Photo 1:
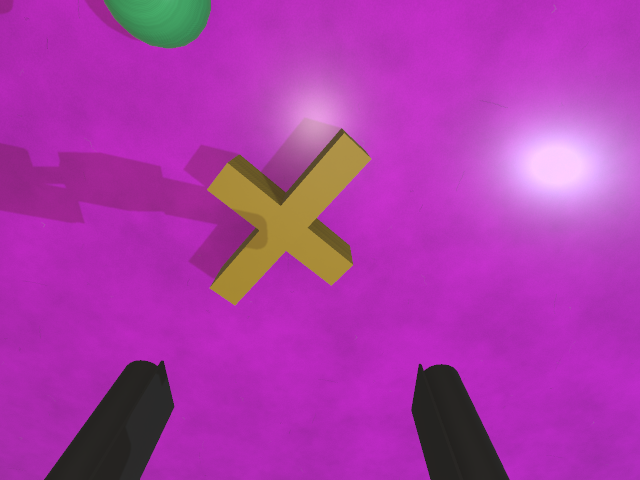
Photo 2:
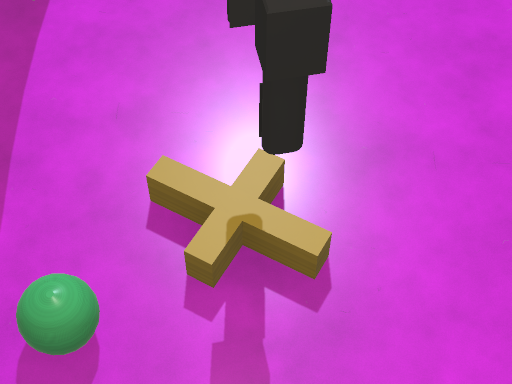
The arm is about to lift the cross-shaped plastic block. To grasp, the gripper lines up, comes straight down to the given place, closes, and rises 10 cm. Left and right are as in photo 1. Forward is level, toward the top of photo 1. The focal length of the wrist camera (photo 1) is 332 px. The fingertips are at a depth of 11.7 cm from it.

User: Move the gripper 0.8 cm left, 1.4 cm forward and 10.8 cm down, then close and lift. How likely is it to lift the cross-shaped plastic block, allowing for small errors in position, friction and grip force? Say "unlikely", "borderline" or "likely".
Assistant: likely

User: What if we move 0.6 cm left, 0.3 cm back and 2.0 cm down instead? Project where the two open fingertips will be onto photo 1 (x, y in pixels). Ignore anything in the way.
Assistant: (177, 349) and (387, 352)

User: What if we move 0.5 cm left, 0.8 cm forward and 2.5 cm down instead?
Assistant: (179, 321) and (388, 324)
